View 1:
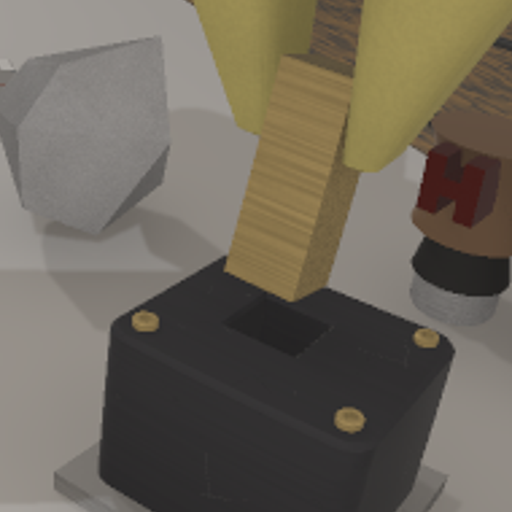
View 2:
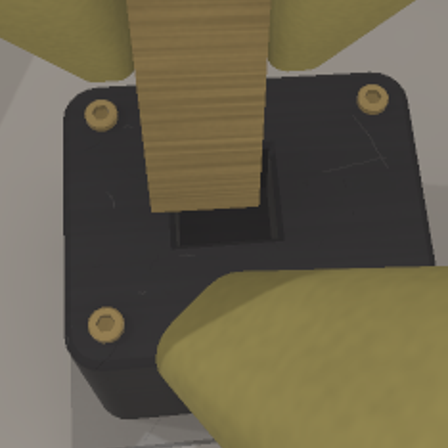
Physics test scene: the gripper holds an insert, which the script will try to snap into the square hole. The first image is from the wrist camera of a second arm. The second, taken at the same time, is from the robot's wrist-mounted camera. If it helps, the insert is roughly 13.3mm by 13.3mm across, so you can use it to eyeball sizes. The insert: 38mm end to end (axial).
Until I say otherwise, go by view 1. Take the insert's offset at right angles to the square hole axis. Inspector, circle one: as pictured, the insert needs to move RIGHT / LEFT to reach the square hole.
Right
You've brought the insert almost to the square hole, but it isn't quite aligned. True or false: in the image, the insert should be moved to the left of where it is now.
False
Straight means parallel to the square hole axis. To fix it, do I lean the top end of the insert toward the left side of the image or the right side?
Left side
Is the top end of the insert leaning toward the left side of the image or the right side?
Right side
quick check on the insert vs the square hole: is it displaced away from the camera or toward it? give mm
away from the camera, 1.7 mm
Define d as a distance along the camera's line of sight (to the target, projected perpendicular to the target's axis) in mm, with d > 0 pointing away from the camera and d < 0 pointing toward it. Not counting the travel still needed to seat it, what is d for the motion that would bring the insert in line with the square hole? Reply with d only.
-1.7
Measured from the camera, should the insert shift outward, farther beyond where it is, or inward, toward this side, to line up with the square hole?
Inward
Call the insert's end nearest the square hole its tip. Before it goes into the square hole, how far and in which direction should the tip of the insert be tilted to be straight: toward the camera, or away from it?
7.8° away from the camera
